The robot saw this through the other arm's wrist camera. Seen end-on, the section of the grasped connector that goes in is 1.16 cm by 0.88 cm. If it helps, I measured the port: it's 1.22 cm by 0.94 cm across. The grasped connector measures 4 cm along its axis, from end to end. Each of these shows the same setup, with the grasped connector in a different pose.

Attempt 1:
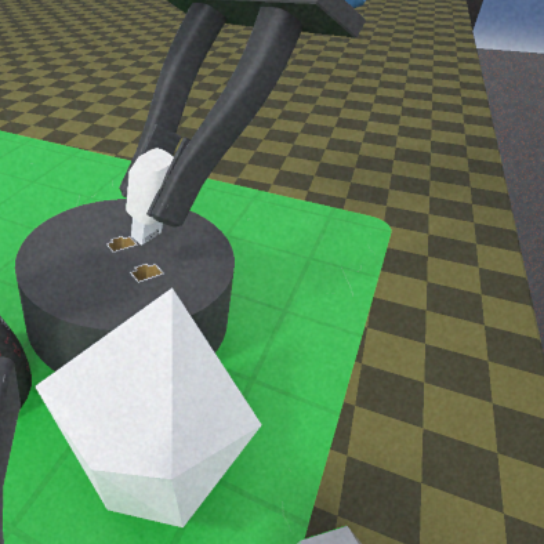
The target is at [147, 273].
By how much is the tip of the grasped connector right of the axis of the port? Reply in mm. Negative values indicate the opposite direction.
-0.3
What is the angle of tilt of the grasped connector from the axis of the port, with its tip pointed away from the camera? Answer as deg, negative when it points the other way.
12
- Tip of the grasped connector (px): [146, 234]
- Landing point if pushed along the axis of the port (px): [146, 267]

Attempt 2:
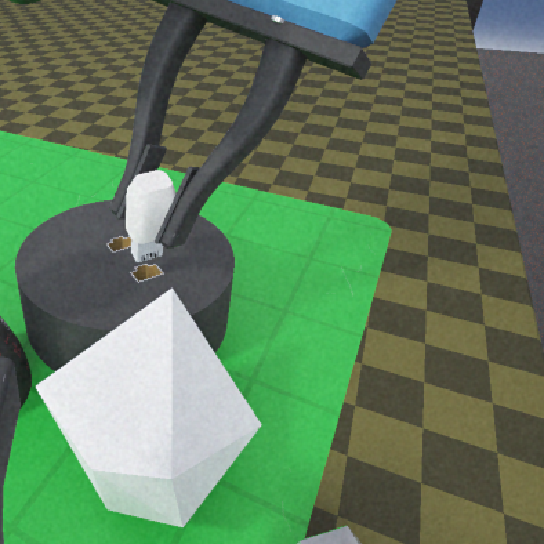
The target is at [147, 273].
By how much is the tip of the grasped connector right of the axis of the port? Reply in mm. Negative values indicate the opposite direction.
-0.2
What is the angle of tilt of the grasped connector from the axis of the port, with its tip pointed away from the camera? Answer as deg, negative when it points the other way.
12
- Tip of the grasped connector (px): [146, 254]
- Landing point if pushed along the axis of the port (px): [146, 275]

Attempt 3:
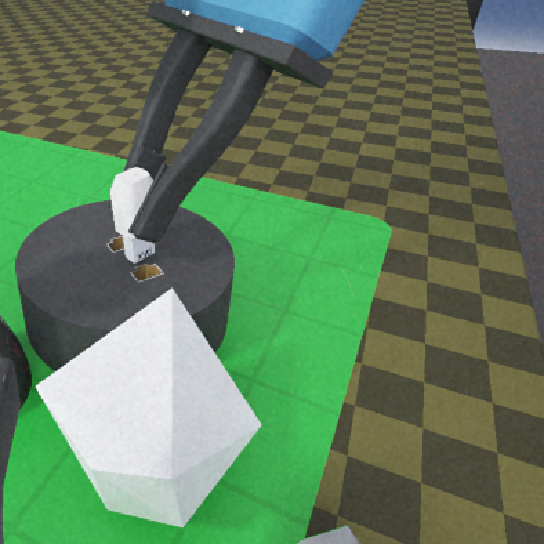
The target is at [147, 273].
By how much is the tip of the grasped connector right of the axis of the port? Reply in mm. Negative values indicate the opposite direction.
-2.9
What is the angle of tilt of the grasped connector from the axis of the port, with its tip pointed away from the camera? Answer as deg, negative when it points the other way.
0
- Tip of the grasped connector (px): [140, 255]
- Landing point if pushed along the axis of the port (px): [140, 261]
